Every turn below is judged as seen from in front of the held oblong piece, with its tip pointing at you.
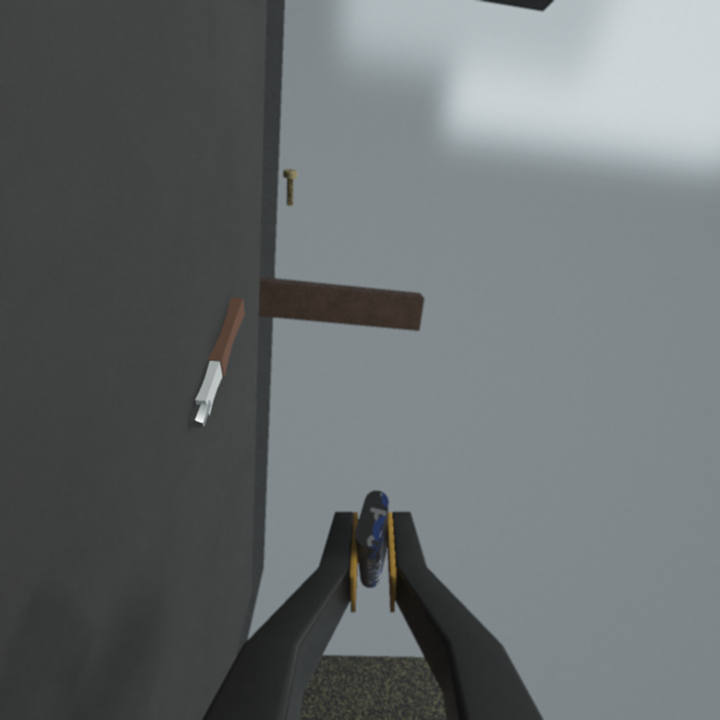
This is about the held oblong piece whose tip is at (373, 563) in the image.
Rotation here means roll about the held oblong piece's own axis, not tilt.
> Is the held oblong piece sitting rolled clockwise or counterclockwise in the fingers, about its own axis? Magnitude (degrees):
15 degrees counterclockwise

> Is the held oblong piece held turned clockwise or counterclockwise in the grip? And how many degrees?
15 degrees counterclockwise
